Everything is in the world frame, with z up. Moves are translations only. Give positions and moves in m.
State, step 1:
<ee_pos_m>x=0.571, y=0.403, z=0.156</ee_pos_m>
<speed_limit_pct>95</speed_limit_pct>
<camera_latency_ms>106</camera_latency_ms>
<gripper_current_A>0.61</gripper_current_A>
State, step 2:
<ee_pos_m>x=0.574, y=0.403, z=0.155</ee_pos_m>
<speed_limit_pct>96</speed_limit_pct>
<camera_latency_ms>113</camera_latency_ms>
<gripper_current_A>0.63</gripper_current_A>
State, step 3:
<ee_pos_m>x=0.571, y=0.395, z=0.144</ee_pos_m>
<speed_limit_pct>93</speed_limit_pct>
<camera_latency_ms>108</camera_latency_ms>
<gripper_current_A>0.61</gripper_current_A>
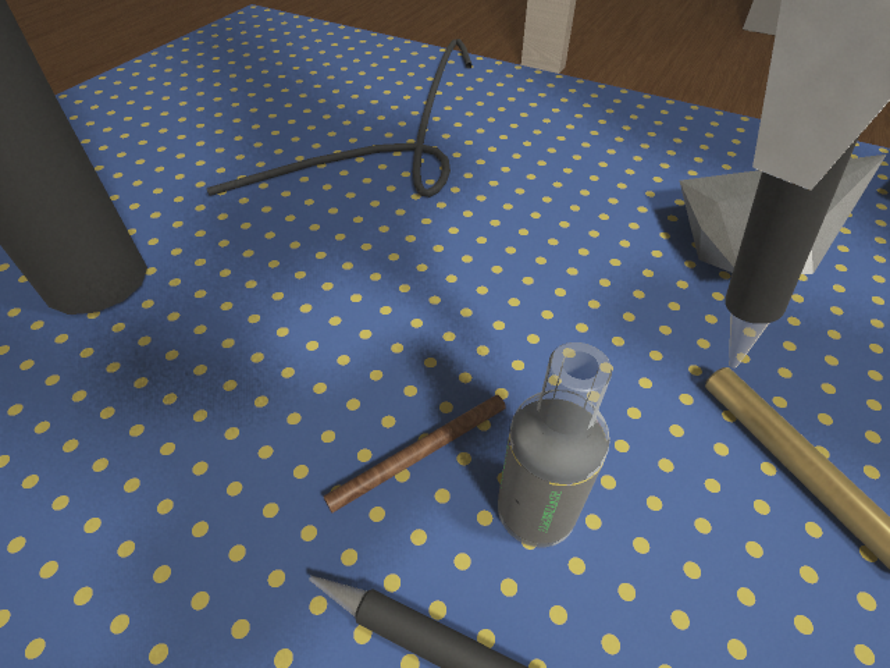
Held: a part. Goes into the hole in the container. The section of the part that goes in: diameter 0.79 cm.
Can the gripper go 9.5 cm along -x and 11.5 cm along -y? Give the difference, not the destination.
x=-0.095, y=-0.115, z=0.000
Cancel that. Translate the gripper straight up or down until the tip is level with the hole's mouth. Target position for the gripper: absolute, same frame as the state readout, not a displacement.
x=0.571, y=0.395, z=0.135
